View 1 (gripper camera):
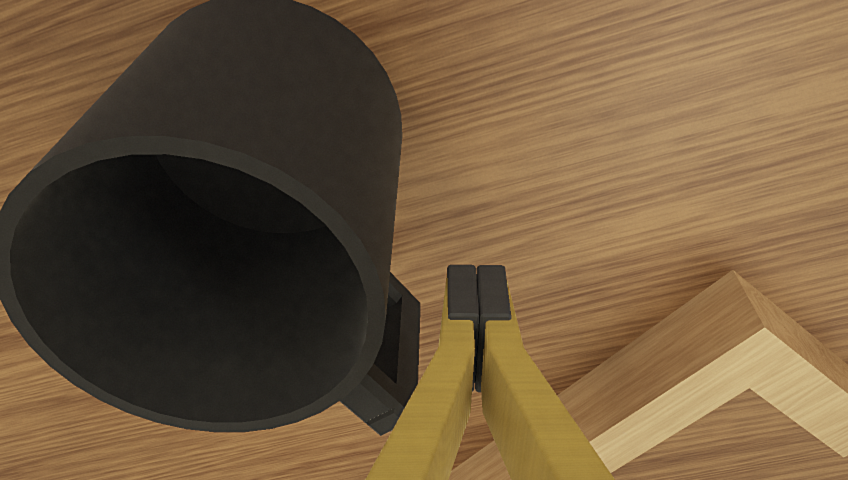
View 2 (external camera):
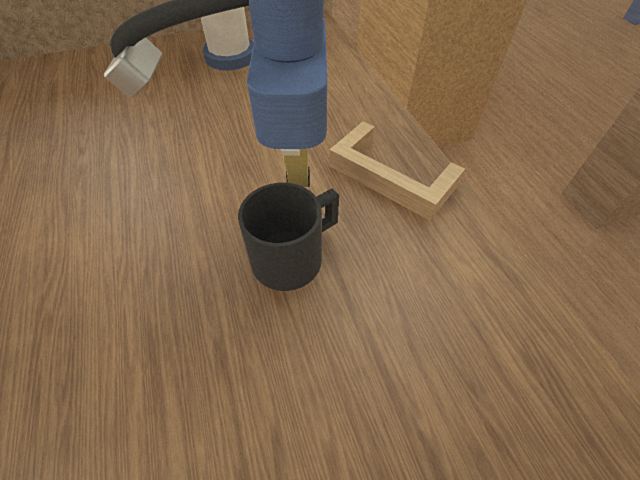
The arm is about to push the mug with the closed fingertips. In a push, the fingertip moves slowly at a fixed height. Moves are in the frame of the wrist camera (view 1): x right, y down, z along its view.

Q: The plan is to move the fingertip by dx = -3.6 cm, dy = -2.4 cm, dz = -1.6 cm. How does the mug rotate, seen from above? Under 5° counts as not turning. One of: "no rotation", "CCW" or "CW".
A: CCW

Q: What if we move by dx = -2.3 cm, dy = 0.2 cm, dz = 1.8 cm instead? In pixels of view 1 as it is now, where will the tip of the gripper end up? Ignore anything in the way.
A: (381, 305)

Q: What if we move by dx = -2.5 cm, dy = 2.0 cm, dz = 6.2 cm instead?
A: (382, 348)

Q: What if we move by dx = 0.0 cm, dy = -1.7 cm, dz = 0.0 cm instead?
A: (473, 229)

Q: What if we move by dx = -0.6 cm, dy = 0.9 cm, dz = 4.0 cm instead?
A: (445, 322)
